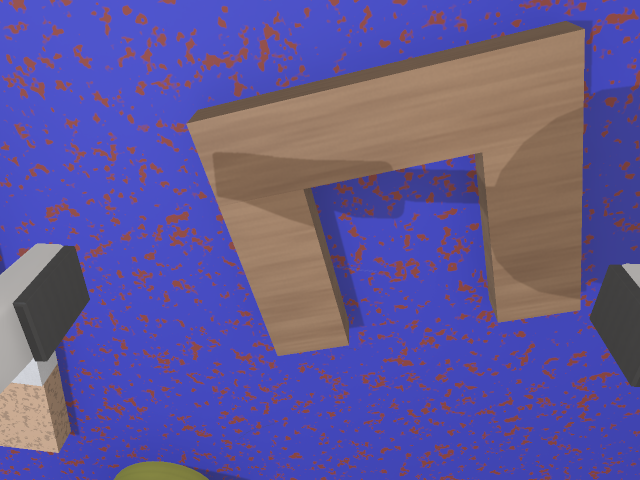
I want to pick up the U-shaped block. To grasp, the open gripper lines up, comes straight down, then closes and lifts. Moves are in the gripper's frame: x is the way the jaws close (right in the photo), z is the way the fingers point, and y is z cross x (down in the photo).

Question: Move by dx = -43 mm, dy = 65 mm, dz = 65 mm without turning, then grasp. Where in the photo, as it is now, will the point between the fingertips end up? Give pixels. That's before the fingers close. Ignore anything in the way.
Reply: [223, 313]

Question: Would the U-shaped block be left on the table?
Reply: No.
